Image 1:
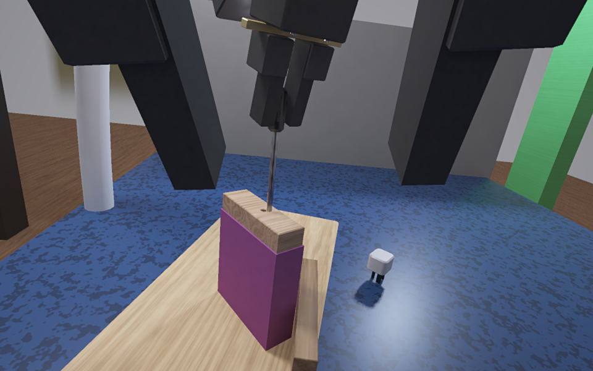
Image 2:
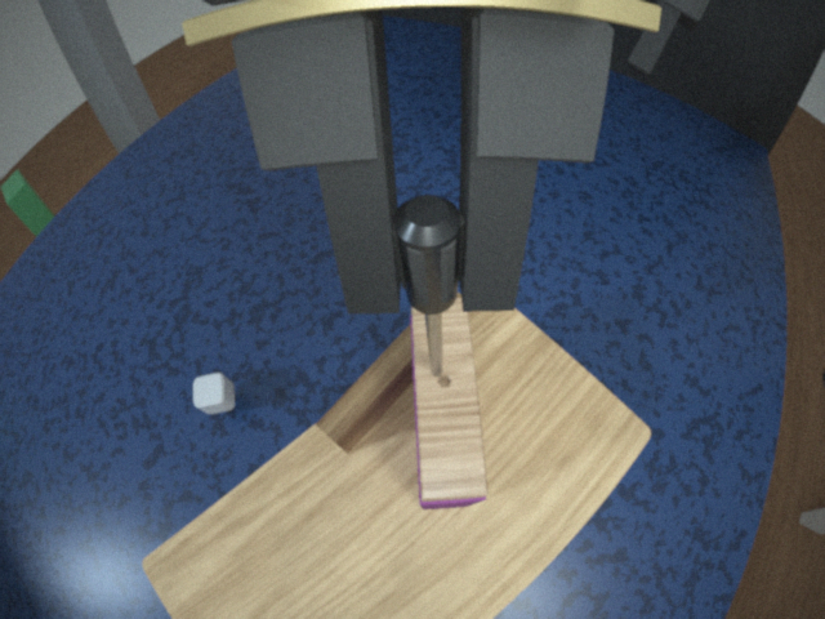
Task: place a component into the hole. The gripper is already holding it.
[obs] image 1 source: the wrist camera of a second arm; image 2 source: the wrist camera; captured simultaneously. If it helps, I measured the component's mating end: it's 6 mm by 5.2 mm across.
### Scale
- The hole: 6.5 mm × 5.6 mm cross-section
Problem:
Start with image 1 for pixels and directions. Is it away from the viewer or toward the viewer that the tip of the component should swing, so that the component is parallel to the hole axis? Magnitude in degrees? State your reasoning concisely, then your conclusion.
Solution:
If it were straight, the component would be seen about 65° from end-on
It's seen about 70° from end-on
Its top leans 70 - 65 = 5° away from the viewer, so its tip points toward the viewer
So: 5° away

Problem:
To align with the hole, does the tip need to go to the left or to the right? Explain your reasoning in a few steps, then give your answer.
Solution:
Tip at [269, 210], hole at [263, 210]
Gap along the axis ≈ 0.3 mm
Pushed straight in, it lands at [269, 211]
Its miss has a component of 5.6 px to the right
Scale that way ≈ 0.99 px/mm
Offset = 5.6 / 0.99 = 5.7 mm
So: Left

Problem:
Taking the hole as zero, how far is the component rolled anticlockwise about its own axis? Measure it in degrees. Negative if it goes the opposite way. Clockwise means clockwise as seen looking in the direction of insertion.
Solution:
-3

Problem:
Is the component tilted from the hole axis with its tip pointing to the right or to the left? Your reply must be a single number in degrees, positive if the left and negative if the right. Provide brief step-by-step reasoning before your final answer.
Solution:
Tip at [269, 210]
50 mm back along its center line: [273, 162]
If it were straight, that would be at [273, 163]
The difference has a component of 0.7 px to the left
At about 1.04 px/mm, that's 0.7 / 1.04 = 0.7 mm
Its top leans asin(0.7 / 50) = 1° that way, so its tip points to the right
So: -1

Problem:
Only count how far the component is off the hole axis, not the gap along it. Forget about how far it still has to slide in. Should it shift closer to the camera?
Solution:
No

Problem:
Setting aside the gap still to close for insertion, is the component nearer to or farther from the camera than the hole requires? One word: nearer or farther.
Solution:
nearer

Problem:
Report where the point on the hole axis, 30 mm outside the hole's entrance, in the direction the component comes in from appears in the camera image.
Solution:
[266, 182]

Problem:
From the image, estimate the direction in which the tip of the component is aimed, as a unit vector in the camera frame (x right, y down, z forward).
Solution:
[-0.09, 0.96, 0.26]

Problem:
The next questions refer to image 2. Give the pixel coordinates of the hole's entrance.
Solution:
[444, 380]

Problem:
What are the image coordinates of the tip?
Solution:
[436, 372]

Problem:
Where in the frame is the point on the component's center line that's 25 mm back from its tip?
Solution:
[435, 355]

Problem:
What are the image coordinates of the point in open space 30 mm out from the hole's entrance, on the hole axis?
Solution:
[447, 356]

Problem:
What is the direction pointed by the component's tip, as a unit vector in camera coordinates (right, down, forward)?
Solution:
[0.07, 0.44, 0.89]

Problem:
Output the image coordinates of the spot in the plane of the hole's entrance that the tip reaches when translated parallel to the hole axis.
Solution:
[436, 372]
